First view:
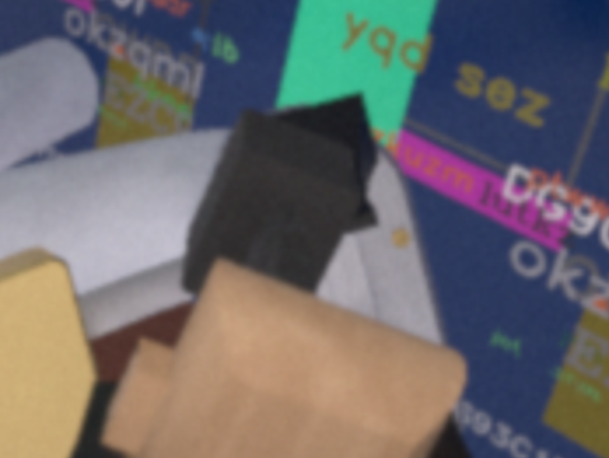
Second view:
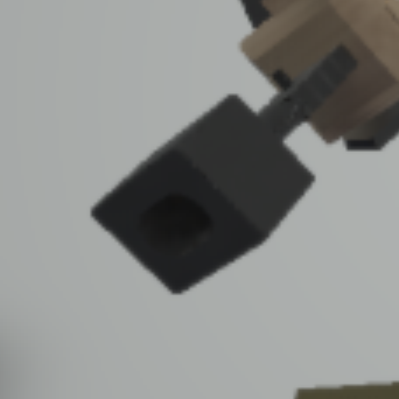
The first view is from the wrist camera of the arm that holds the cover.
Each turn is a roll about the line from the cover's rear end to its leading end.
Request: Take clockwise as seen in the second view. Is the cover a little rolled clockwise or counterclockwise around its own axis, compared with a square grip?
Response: Counterclockwise

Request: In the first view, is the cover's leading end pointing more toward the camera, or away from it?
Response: Away

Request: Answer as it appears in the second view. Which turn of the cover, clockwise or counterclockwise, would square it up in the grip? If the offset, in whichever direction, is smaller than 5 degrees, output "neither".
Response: Clockwise

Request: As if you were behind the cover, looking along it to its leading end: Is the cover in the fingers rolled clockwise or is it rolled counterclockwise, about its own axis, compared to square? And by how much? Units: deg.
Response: Clockwise, 24 degrees

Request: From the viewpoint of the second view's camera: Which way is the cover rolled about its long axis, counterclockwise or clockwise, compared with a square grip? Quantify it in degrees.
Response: Counterclockwise, 24 degrees
